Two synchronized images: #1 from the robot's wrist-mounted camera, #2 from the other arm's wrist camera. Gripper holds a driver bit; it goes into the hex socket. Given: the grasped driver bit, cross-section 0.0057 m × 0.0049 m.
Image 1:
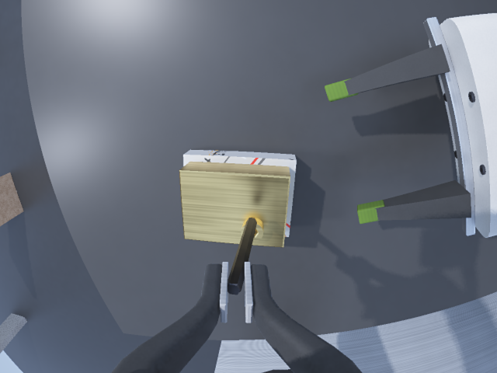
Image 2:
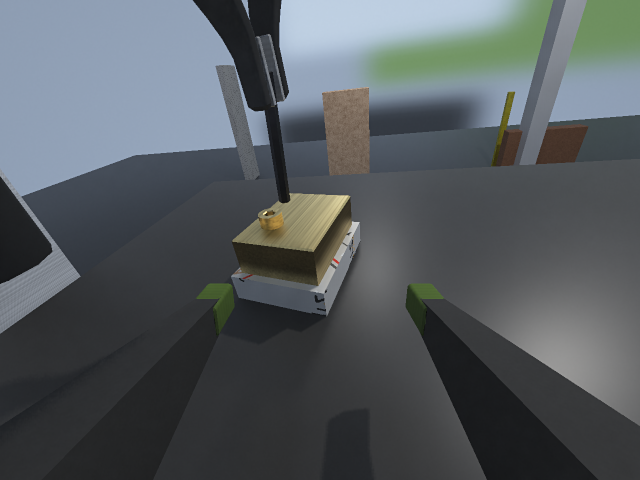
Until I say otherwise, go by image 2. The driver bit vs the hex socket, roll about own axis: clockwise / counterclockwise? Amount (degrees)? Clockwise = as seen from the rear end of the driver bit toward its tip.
0°

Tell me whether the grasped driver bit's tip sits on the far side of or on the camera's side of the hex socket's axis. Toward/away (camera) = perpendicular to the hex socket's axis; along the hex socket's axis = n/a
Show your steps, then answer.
Image 2: tip at [284, 201], hex socket at [269, 213]
Image 1: tip at [251, 221], hex socket at [252, 232]
Let g be the gap along the axis, d the offset away from image 2's camera, and s the offset to the right in image 2
s ≈ 8.8 mm
In image 2 it looks 4.0 mm out along the axis: 0.91 g + 0.41 d - 0.01 s = 4.0
In image 1 it looks -1.2 mm across the axis (right is positive): -0.76 d - 0.65 s = -1.2
Solving: g = 7.2 mm, d = -5.9 mm
=> camera's side

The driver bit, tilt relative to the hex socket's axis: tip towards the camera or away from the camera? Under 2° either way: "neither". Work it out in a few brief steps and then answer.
If it were straight, the driver bit would be seen about 68° from end-on
It's seen about 68° from end-on
Its rear end leans 68 - 68 = 0°
=> neither

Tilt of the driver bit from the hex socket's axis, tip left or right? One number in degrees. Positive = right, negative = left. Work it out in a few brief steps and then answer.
Tip at [284, 201]
30 mm back along its center line: [275, 138]
If it were straight, that would be at [272, 139]
The difference has a component of 2.7 px right
At about 2.26 px/mm, that's 2.7 / 2.26 = 1.2 mm
Its rear end leans asin(1.2 / 30) = 2° that way, so its tip points left
=> -2
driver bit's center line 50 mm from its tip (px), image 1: [235, 280]
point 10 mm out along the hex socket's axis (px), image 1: [250, 241]
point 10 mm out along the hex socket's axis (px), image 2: [265, 195]
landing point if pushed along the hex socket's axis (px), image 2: [287, 214]
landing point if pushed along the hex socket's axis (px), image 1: [253, 215]
